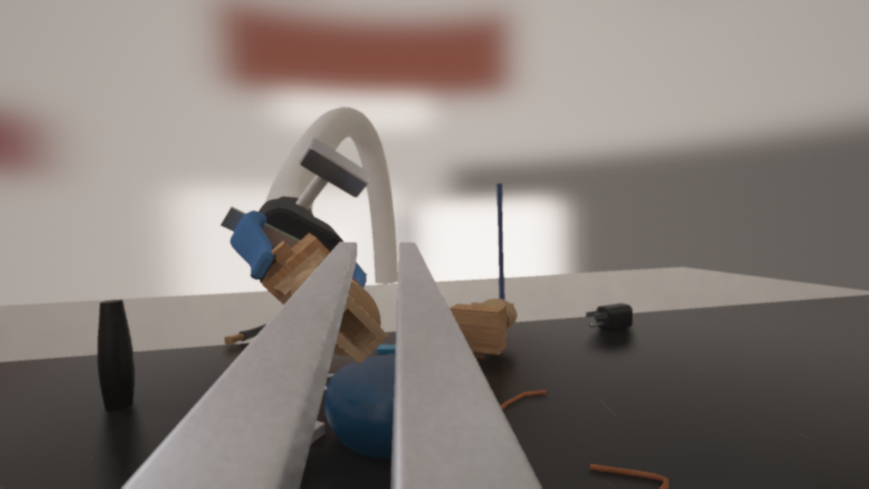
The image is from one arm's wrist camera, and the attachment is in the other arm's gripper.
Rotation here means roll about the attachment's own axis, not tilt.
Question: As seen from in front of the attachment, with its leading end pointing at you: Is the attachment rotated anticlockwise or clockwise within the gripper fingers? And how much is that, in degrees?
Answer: Clockwise, 20°

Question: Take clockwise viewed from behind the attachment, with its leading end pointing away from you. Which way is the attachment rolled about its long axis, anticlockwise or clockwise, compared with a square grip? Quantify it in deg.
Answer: Anticlockwise, 20°

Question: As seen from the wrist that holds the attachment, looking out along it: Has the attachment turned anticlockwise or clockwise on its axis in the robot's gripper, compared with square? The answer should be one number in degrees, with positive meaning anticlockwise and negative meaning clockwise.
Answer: 20
